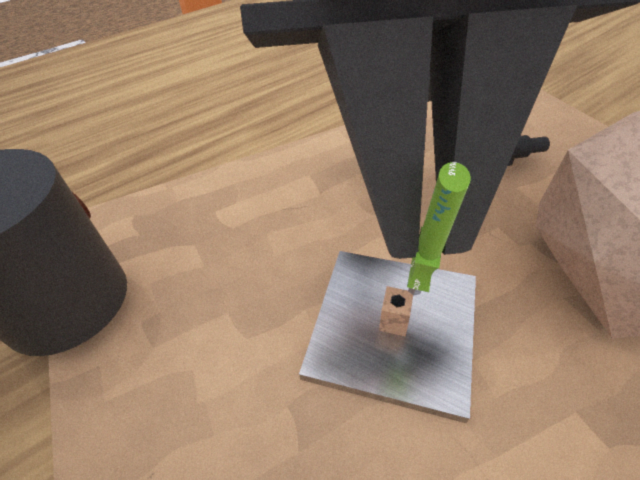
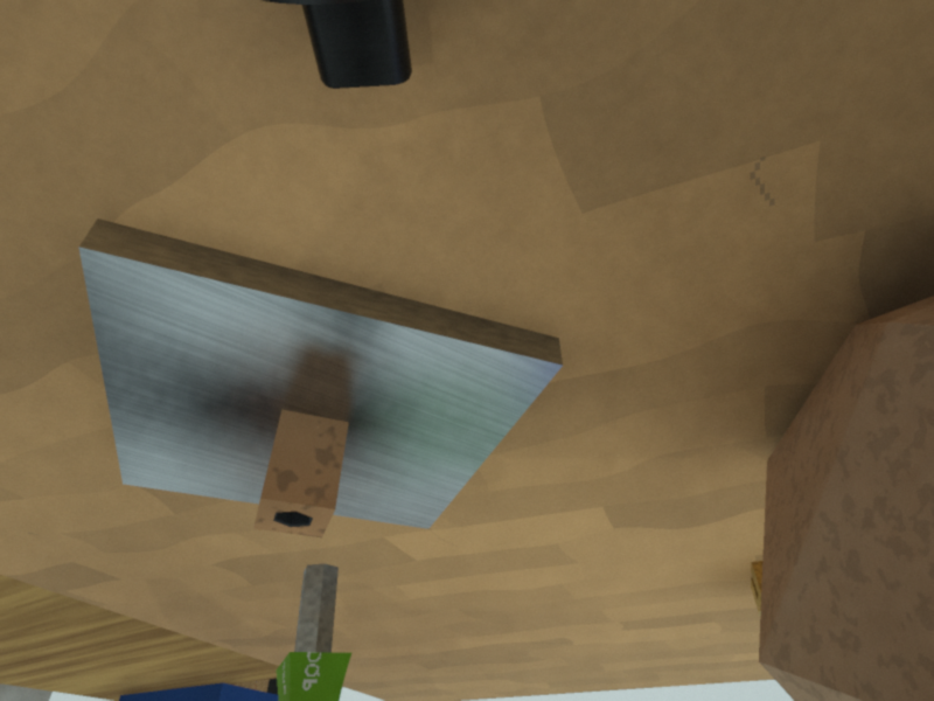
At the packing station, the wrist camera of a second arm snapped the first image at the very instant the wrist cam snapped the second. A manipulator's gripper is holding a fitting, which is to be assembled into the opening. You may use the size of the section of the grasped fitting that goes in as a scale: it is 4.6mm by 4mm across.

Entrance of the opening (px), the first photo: [398, 300]
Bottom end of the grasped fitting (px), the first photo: [414, 290]
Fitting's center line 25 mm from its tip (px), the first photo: [431, 243]
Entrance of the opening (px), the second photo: [293, 519]
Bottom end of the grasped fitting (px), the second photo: [321, 568]
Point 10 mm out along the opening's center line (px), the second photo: [277, 596]
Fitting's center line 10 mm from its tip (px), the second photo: [312, 655]
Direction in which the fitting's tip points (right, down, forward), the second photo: [-0.04, -0.81, 0.59]
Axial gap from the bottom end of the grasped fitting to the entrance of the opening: 6.3 mm
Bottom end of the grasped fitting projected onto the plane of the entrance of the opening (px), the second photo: [328, 520]
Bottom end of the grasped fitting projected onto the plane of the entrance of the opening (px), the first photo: [412, 300]

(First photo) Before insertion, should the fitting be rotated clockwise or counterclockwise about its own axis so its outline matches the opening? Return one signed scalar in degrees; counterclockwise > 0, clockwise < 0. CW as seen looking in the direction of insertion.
0

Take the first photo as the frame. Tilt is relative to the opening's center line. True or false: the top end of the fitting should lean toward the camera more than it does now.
False

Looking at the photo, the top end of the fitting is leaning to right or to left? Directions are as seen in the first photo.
right

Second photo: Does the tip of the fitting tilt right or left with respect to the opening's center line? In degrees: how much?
3° left

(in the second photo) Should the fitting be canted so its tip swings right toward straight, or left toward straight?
Right
